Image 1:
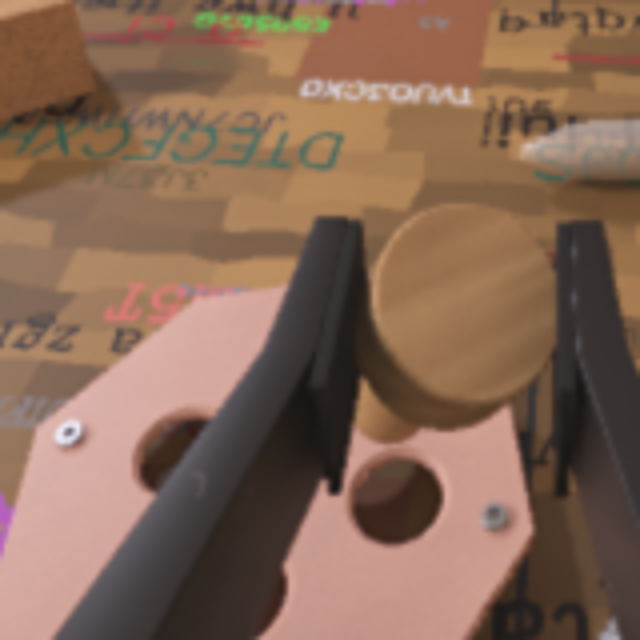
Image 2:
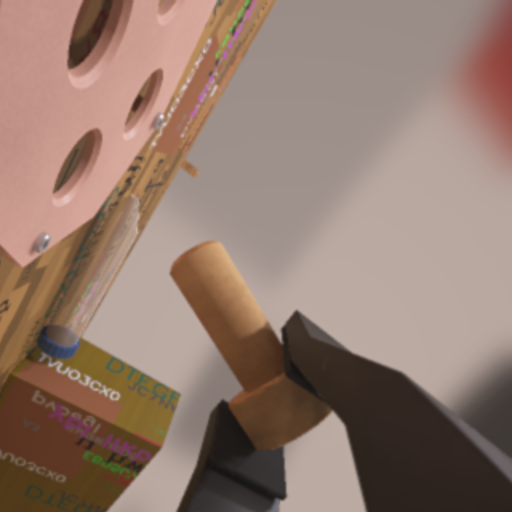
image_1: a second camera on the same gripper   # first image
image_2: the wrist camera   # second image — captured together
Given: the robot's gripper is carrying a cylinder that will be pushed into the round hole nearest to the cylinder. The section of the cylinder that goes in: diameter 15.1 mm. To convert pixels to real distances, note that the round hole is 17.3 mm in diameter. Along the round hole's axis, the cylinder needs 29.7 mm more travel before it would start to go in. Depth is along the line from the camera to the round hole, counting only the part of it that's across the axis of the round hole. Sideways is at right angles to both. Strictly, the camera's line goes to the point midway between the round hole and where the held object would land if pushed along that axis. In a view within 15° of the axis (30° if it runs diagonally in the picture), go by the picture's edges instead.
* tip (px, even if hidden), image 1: (389, 398)
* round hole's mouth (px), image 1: (398, 495)
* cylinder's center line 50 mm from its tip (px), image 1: (469, 299)
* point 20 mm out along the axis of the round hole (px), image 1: (393, 427)
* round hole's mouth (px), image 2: (78, 169)
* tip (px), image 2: (192, 255)
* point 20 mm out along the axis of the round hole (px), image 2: (159, 228)
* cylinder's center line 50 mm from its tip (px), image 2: (295, 419)
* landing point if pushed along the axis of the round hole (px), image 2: (76, 169)
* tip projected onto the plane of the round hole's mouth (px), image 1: (397, 501)
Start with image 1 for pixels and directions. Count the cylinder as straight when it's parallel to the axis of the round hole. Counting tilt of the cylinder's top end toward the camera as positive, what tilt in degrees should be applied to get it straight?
-24.2°
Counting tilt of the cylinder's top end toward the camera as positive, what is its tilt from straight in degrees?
24.2°
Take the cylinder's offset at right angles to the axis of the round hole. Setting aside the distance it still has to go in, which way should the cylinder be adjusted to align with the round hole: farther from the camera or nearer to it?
Farther
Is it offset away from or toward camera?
Toward
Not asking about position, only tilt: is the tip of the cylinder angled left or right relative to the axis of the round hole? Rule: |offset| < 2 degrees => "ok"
left
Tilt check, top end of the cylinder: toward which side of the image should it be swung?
Left
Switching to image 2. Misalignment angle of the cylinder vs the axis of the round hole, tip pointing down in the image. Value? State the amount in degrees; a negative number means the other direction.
-22.8
